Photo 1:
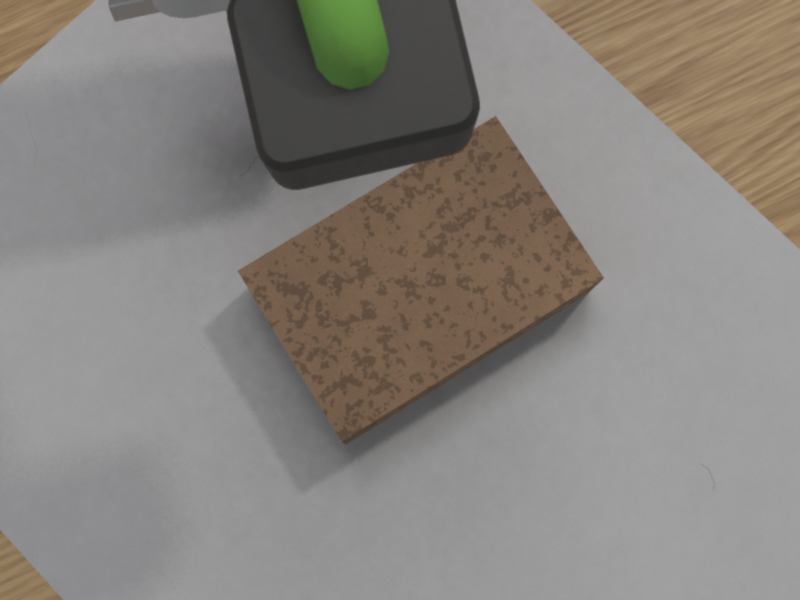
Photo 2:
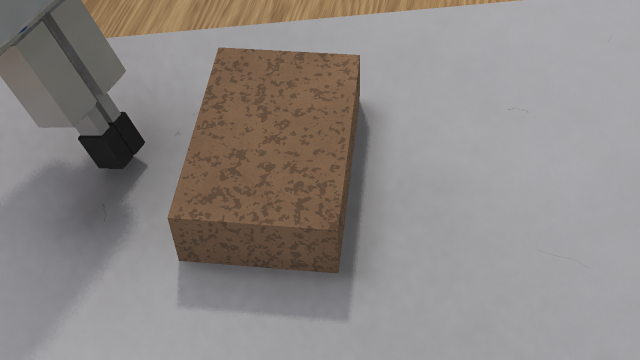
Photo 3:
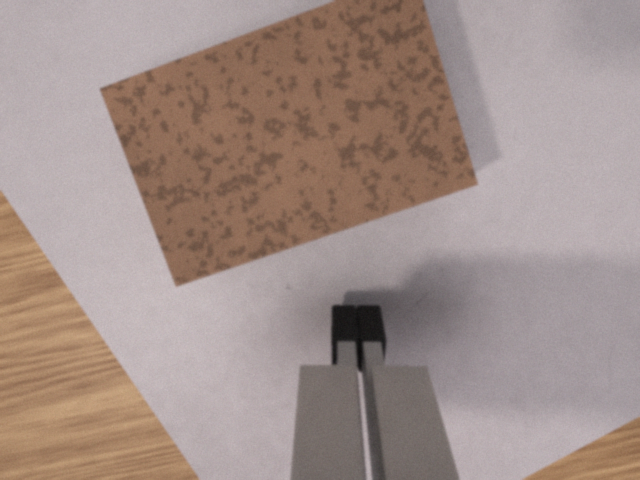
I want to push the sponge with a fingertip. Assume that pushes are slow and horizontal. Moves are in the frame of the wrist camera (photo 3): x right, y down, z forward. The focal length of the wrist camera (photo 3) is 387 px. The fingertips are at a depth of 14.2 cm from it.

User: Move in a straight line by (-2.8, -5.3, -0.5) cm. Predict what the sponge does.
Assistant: It slides, and turns clockwise by about 20° (seen from above).
